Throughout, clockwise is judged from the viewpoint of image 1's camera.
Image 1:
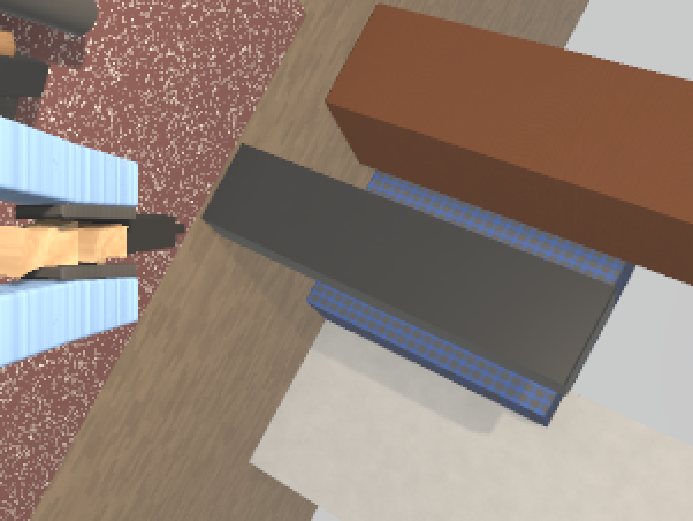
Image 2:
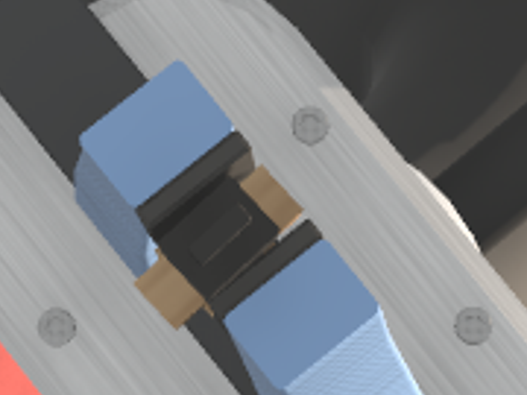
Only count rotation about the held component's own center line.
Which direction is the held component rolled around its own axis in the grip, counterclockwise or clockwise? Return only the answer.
clockwise
